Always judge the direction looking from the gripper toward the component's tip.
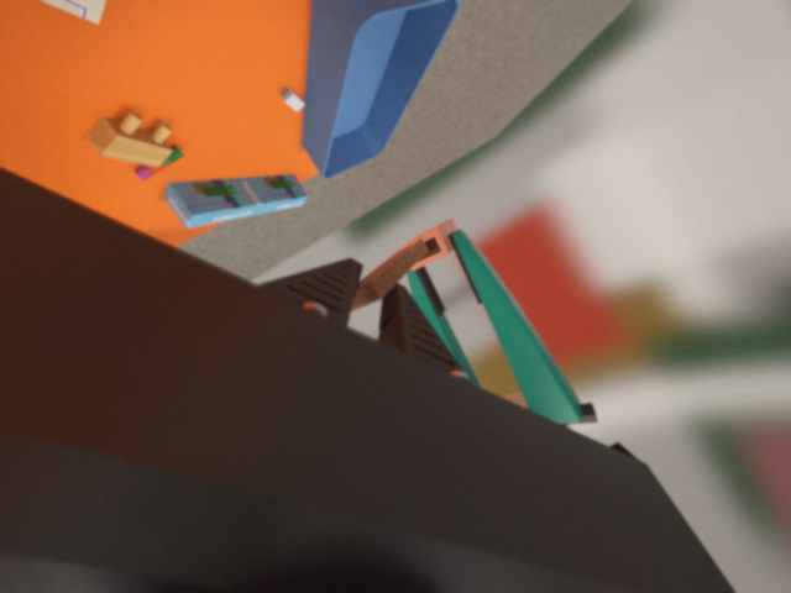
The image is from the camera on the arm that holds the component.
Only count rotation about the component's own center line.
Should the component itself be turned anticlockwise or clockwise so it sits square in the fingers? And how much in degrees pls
Anticlockwise, 23.6 degrees
